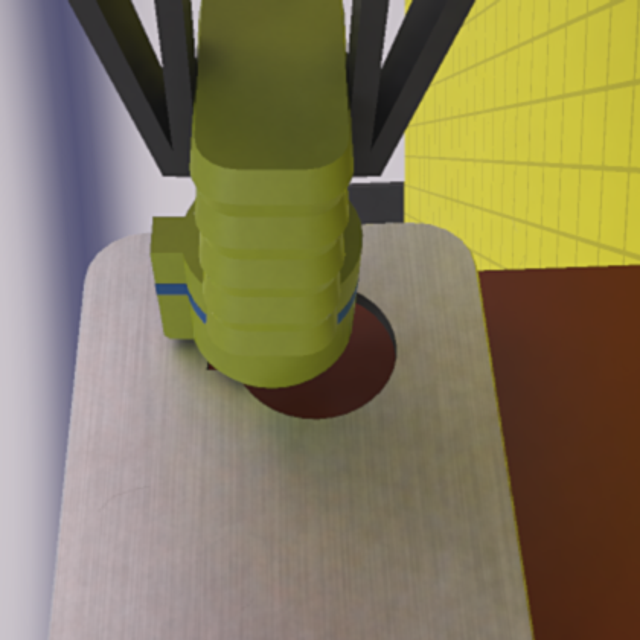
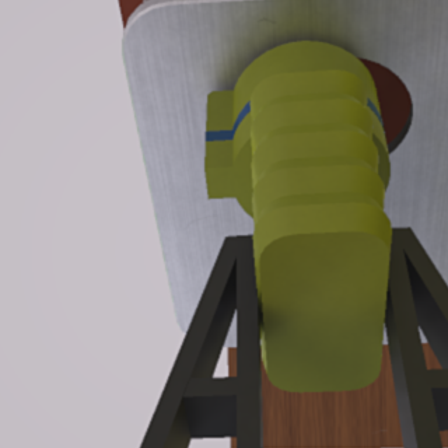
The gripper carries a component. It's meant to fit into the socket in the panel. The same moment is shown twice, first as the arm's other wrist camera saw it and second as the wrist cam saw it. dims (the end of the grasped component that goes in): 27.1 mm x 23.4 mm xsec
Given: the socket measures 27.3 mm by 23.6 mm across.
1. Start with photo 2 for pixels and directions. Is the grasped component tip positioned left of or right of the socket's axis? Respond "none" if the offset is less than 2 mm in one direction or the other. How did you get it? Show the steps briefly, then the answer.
Tip at (303, 100), socket at (340, 117)
Gap along the axis ≈ 0.6 mm
Pushed straight in, it lands at (303, 98)
Its miss has a component of 36.7 px left
Scale that way ≈ 6.13 px/mm
Offset = 36.7 / 6.13 = 6.0 mm
Answer: Left
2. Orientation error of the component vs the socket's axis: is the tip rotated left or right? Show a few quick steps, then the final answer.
Tip at (303, 100)
30 mm back along its center line: (315, 227)
If it were straight, that would be at (306, 227)
The difference has a component of 8.8 px right
At about 7.25 px/mm, that's 8.8 / 7.25 = 1.2 mm
Its back end leans asin(1.2 / 30) = 2° that way, so its tip points left
Answer: Left
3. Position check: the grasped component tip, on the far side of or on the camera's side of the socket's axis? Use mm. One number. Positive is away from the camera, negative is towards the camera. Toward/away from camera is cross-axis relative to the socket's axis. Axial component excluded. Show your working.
Photo 2: tip at (303, 100), socket at (340, 117)
Photo 1: tip at (271, 322), socket at (314, 348)
Let g be the gap along the axis, d the offset away from photo 2's camera, and s the offset to the right in photo 2
s ≈ -6.0 mm
In photo 2 it looks -3.4 mm out along the axis: 0.6 g + 0.8 d + 0.03 s = -3.4
In photo 1 it looks 3.7 mm out along the axis: 0.55 g - 0.83 d + 0.05 s = 3.7
Solving: g = 0.6 mm, d = -4.4 mm
Answer: -4.4
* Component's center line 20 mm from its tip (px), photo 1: (271, 232)
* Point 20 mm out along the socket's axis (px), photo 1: (314, 260)
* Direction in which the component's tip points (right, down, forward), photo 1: [0.00, 0.50, 0.87]
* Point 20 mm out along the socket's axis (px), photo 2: (346, 198)
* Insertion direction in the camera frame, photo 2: [0.06, -0.71, 0.70]
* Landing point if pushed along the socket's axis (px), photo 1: (271, 325)
